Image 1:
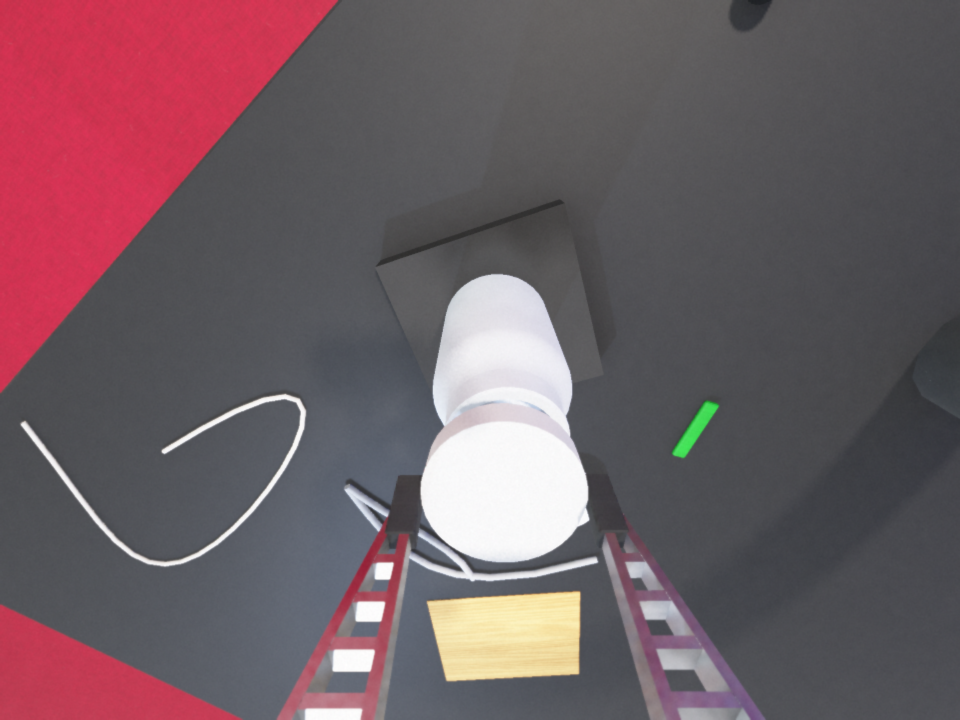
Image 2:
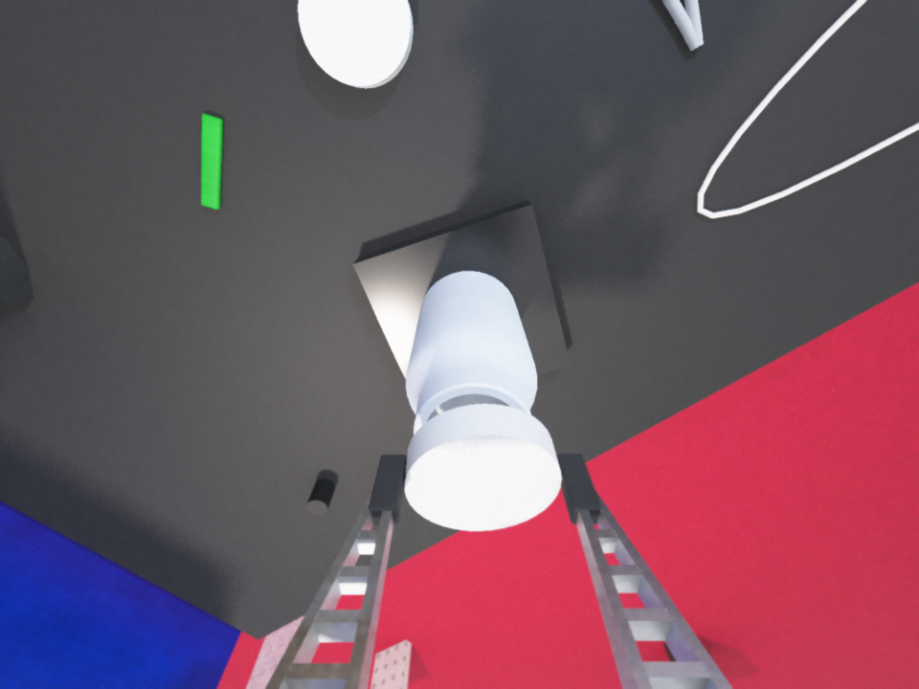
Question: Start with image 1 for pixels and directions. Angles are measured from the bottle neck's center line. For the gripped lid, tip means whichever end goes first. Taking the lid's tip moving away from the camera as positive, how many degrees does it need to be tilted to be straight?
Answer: -9°

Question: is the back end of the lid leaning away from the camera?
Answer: no

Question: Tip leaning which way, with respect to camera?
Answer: Away from the camera.

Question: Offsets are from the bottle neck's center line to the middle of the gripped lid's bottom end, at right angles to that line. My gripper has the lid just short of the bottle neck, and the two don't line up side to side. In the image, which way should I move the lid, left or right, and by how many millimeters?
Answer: Right, 2 mm

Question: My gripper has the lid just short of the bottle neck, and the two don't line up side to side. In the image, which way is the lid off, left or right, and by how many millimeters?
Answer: Left, 2 mm

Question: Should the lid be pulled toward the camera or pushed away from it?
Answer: pulled

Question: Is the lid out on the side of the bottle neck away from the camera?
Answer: Yes

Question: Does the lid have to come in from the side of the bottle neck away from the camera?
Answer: Yes
